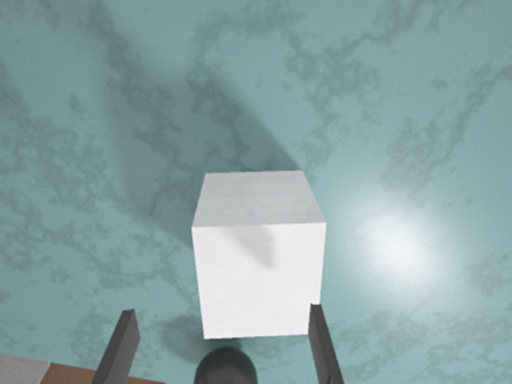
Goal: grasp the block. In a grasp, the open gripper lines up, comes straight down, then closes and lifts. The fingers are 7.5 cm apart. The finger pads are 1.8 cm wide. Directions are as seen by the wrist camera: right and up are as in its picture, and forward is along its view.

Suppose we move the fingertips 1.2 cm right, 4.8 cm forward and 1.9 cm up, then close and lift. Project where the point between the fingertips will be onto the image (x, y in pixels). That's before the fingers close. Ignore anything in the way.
[251, 255]

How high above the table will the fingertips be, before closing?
3.5 cm

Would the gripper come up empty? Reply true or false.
false

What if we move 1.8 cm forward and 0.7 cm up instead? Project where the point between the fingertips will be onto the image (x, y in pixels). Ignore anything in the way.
[227, 291]

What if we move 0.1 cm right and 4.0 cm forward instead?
[232, 292]

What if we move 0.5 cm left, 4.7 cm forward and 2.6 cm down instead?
[223, 333]
